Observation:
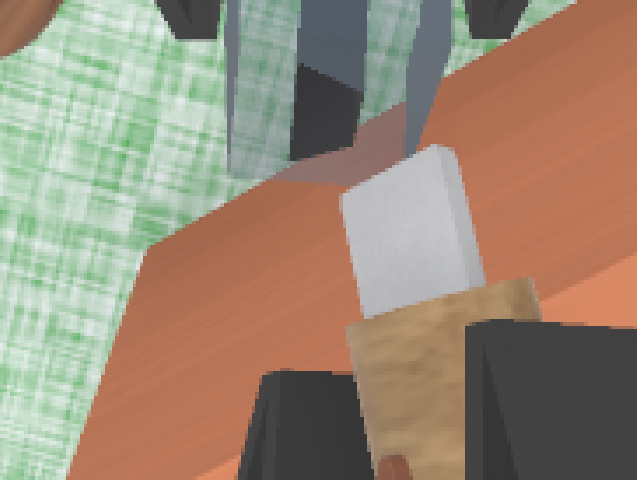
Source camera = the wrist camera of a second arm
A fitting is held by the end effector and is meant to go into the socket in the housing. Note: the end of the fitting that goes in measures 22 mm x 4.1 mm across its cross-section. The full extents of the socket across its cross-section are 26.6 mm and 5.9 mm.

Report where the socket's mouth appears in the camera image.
(326, 119)

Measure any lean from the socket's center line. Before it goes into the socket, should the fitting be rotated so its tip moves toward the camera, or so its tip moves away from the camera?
It should be rotated so its tip moves away from the camera.

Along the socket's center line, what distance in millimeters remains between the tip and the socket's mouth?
2 mm

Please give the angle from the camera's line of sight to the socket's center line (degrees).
70

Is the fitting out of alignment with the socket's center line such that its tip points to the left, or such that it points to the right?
Left

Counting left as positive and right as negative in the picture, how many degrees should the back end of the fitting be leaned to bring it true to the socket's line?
15°

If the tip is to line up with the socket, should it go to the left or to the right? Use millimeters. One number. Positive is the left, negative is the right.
+7

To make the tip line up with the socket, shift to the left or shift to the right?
Left

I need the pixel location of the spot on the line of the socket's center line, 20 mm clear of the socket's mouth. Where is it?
(313, 347)

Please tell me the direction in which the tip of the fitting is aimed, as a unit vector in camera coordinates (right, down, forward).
[-0.21, -0.92, 0.33]

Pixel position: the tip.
(403, 167)

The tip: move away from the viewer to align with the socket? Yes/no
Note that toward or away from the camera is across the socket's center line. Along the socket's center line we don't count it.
No

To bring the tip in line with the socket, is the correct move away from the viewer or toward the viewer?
Toward

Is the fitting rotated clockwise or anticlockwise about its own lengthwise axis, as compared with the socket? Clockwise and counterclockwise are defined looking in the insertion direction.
Clockwise

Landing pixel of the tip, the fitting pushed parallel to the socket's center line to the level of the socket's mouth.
(404, 143)
